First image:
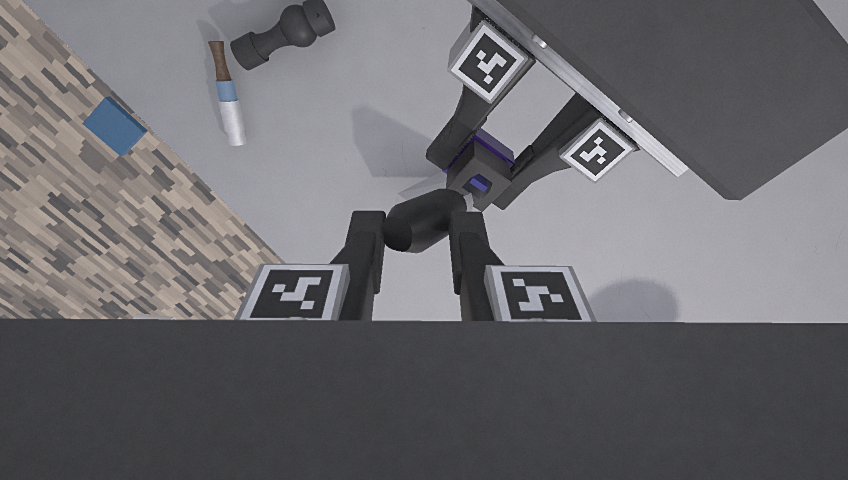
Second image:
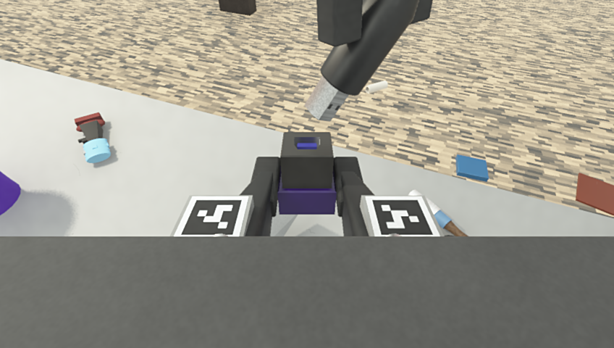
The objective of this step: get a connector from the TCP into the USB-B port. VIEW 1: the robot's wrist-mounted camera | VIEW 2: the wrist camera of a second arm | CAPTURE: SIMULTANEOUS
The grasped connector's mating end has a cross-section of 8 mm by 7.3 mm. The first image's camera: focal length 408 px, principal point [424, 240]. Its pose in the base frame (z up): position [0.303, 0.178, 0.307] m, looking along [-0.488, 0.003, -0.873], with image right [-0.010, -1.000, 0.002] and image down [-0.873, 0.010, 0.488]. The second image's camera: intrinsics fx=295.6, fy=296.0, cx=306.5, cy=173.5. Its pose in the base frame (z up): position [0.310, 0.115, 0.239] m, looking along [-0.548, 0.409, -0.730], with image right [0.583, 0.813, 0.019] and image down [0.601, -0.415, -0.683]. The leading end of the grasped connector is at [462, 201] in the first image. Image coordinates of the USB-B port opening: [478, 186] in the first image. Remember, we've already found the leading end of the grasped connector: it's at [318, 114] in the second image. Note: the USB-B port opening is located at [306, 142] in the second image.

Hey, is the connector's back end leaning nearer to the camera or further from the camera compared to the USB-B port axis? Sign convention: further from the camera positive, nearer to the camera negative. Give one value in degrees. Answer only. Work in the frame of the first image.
-22
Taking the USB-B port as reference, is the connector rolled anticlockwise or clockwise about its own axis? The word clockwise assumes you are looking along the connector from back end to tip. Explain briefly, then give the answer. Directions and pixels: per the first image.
Across its tip, its midline runs from [460, 212] to [463, 191]
Matched to the USB-B port, that would run from [455, 209] to [469, 194]
So it's rolled about 35° anticlockwise
So: anticlockwise
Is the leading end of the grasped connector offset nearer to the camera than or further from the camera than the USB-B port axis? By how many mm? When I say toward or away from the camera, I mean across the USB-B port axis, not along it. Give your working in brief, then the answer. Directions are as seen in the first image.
The first image: tip at [462, 201], USB-B port at [478, 186]
The second image: tip at [318, 114], USB-B port at [306, 142]
Let g be the gap along the axis, d the offset away from the first image's camera, and s the offset to the right in the first image
s ≈ -5.5 mm
In the first image it looks 4.9 mm out along the axis: 0.51 g + 0.86 d + 0.03 s = 4.9
In the second image it looks 9.3 mm out along the axis: 0.86 g + 0.39 d - 0.32 s = 9.3
Solving: g = 8.3 mm, d = 0.9 mm
So: further, 0.9 mm
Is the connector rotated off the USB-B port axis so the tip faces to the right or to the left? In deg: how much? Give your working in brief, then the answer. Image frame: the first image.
Tip at [462, 201]
30 mm back along its center line: [420, 222]
If it were straight, that would be at [460, 261]
The difference has a component of 39.4 px to the left
At about 3.64 px/mm, that's 39.4 / 3.64 = 10.8 mm
Its back end leans asin(10.8 / 30) = 21° that way, so its tip points to the right
So: right, 21 degrees
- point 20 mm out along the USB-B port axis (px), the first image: [479, 219]
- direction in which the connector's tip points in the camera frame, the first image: [0.46, -0.27, 0.85]
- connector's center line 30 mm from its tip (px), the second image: [375, 26]
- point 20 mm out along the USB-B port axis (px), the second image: [306, 83]
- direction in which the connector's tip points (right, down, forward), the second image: [-0.50, 0.67, 0.55]
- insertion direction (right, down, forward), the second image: [0.00, 0.81, 0.59]
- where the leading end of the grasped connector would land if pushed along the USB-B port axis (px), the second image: [317, 136]
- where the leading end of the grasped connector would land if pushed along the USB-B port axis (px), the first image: [462, 188]
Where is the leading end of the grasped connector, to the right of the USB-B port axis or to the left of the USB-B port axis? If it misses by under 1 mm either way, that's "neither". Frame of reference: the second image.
right
